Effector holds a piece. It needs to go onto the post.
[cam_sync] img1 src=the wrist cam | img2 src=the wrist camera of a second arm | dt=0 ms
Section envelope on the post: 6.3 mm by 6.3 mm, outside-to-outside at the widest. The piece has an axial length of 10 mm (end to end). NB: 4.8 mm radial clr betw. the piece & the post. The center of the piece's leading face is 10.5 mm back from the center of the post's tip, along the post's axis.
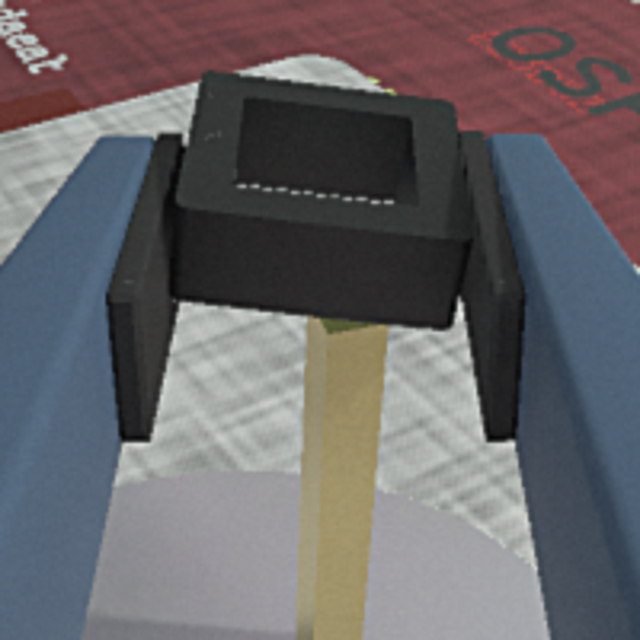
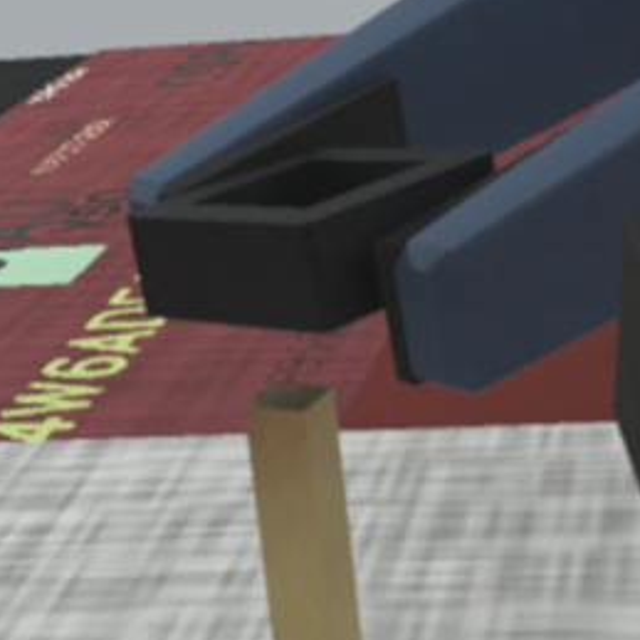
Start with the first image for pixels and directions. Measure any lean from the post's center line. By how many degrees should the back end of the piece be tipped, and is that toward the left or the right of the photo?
5°, toward the left.
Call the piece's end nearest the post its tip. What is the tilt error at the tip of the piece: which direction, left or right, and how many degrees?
Left, 5°
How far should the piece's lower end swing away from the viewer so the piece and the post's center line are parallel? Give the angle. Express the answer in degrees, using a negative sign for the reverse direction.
1
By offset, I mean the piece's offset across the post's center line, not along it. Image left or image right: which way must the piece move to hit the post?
Image right
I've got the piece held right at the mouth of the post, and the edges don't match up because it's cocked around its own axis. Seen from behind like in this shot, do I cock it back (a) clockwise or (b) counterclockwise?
b
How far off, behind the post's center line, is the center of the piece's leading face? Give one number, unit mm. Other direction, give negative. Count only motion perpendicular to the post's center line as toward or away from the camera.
-3.1
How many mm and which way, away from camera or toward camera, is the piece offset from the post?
3.1 mm toward the camera.
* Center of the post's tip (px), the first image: (347, 310)
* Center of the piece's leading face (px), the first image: (313, 238)
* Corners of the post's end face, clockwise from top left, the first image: (307, 296), (366, 286), (389, 323), (328, 334)
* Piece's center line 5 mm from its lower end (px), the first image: (320, 193)
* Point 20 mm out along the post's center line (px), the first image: (358, 134)
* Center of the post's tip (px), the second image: (288, 397)
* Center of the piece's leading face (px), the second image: (327, 285)
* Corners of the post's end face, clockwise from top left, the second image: (243, 407), (274, 383), (333, 386), (304, 411)
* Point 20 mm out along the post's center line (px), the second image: (264, 189)
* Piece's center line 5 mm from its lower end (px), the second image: (317, 232)
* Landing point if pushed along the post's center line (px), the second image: (339, 393)
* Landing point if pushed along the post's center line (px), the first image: (309, 327)
